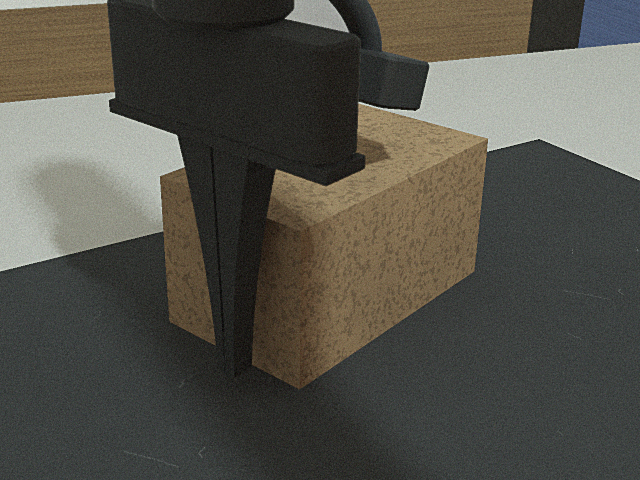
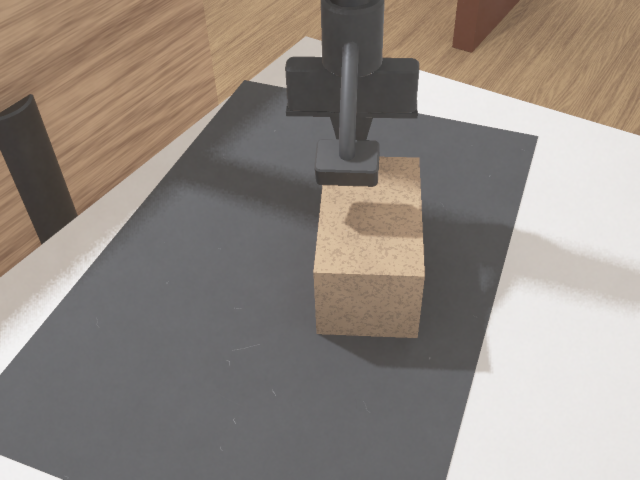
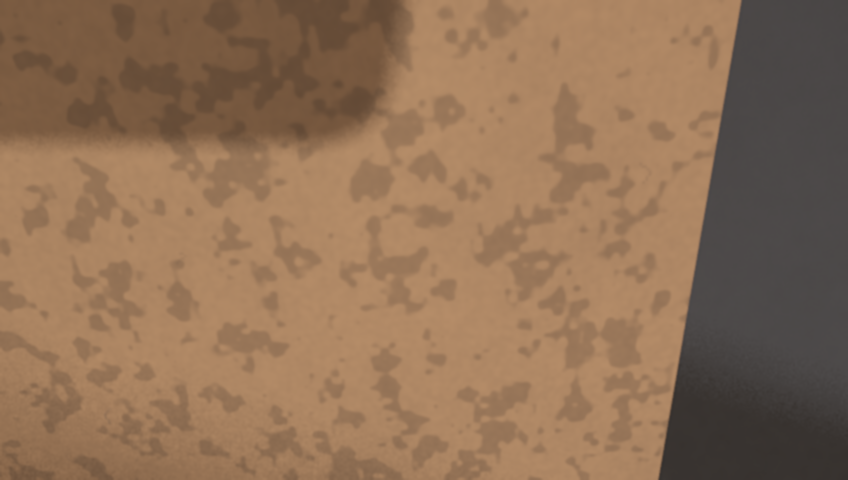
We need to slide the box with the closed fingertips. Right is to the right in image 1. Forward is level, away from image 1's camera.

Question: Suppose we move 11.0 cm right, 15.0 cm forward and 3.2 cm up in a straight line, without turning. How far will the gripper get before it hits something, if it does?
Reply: About 1.0 cm
